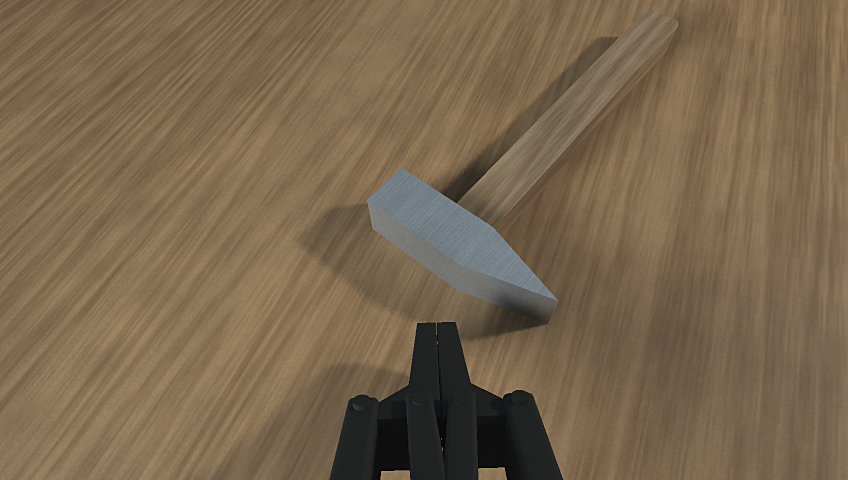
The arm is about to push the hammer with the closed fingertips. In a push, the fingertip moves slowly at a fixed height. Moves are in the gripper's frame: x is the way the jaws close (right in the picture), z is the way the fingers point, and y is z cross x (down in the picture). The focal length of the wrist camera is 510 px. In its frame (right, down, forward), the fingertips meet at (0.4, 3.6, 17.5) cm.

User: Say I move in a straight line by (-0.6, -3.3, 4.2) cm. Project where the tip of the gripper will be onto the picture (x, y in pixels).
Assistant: (418, 215)

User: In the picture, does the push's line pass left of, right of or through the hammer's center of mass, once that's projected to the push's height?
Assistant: Left of it

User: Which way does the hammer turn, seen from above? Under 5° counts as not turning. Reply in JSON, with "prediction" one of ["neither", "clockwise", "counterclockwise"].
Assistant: {"prediction": "clockwise"}

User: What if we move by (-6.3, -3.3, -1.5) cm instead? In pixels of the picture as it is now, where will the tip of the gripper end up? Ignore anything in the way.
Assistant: (221, 279)

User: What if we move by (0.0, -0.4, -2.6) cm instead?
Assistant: (439, 380)
